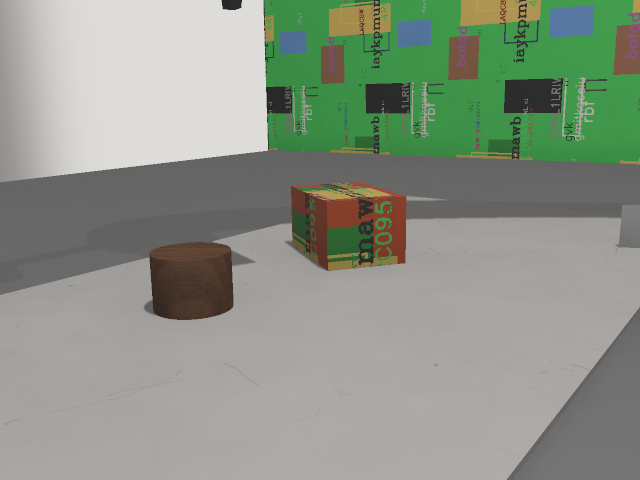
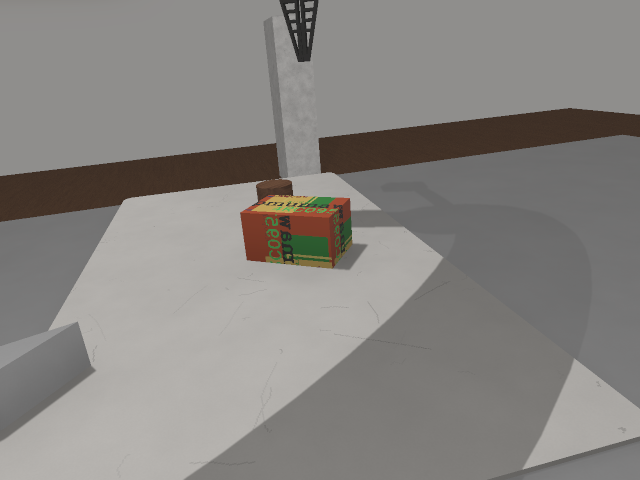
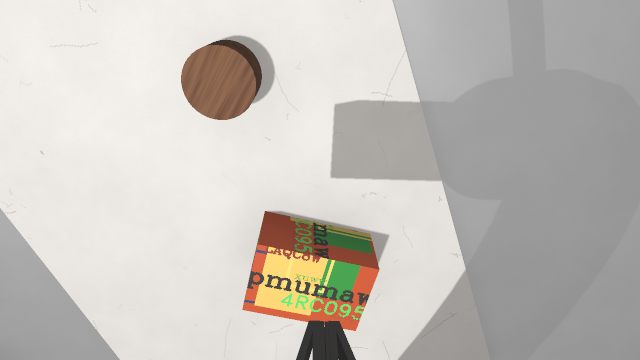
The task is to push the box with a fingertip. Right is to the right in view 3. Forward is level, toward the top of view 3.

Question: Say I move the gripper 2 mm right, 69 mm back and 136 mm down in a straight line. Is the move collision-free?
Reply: No
